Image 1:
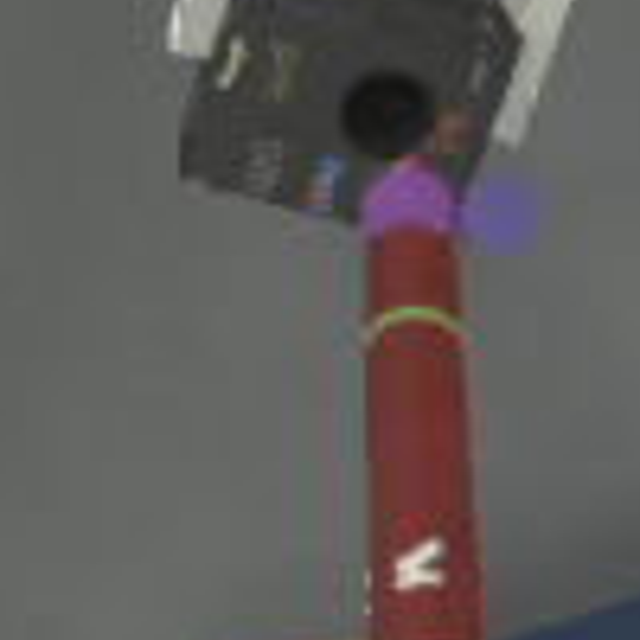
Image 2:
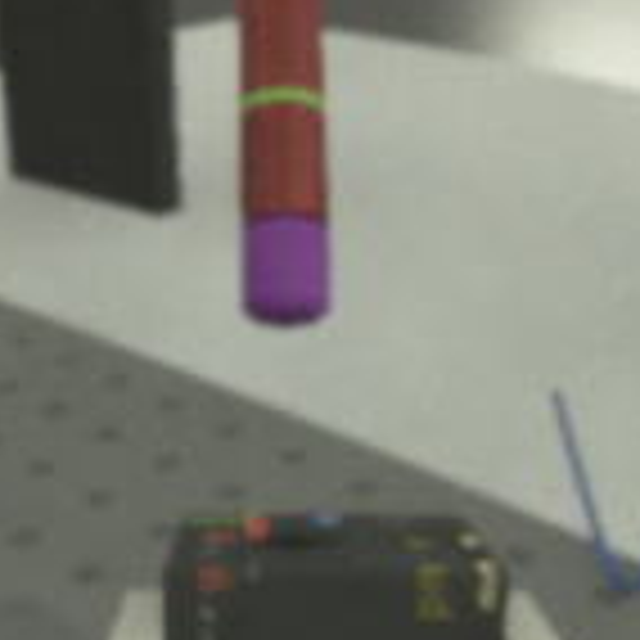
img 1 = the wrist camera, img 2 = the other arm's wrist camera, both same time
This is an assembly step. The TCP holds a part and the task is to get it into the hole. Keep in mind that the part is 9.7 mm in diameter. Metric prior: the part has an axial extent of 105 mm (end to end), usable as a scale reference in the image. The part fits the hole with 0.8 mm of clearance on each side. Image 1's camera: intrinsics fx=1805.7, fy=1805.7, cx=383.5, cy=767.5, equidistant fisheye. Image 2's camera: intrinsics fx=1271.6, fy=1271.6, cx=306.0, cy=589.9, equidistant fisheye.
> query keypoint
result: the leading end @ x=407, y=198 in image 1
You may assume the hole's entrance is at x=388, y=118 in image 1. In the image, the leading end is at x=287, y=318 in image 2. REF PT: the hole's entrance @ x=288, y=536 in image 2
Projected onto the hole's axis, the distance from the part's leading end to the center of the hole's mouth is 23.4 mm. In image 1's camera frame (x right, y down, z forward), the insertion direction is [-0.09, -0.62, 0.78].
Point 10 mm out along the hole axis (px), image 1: x=396, y=145
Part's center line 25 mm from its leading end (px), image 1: x=414, y=353
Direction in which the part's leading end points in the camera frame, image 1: [-0.02, -0.83, 0.56]
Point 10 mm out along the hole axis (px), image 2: x=289, y=444
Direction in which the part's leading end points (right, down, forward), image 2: [0.03, 1.00, -0.07]
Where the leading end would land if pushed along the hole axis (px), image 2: x=284, y=533
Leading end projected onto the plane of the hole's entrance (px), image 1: x=387, y=131
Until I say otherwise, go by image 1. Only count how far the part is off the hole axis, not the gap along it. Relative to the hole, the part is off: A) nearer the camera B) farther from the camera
B
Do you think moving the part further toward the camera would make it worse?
No
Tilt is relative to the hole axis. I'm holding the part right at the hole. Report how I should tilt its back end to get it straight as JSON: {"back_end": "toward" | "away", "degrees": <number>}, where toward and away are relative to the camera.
{"back_end": "toward", "degrees": 16}
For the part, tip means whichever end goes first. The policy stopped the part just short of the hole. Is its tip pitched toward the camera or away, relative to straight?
Its tip is pitched toward the camera.
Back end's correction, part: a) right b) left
a
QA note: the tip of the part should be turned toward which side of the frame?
Left
